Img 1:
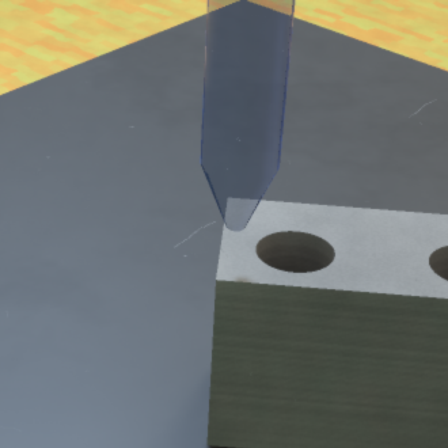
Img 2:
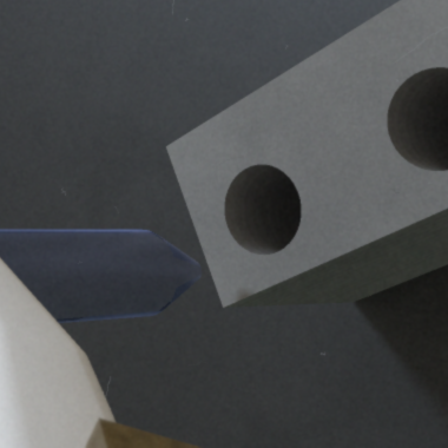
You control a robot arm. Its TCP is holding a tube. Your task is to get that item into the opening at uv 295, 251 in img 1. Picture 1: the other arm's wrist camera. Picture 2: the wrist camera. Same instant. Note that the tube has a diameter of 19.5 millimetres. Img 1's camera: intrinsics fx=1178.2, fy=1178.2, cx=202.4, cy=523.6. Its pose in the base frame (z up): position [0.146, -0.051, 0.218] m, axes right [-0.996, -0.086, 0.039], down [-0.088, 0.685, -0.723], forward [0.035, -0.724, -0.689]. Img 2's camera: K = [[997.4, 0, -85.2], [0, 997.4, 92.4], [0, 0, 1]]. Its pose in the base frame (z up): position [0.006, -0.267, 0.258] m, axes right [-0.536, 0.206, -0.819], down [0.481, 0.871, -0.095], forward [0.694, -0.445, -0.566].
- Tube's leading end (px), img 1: (235, 226)
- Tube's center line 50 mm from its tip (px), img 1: (249, 29)
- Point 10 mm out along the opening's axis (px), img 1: (298, 217)
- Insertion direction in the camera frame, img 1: [-0.04, 0.72, 0.69]
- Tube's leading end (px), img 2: (193, 270)
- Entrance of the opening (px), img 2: (261, 209)
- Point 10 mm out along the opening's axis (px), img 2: (234, 208)
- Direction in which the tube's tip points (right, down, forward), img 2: [0.81, 0.08, 0.58]
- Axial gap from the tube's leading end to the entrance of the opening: 11.2 mm
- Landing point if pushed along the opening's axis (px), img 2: (223, 270)
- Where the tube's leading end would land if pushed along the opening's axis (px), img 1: (233, 264)
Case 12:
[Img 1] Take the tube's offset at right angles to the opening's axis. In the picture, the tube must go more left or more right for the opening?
More right
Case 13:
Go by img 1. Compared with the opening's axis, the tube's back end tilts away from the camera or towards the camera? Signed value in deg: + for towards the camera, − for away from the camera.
+1
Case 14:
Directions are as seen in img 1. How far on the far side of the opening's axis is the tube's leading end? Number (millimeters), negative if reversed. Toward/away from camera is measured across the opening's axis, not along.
-9.1
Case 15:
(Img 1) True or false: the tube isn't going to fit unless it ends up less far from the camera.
False
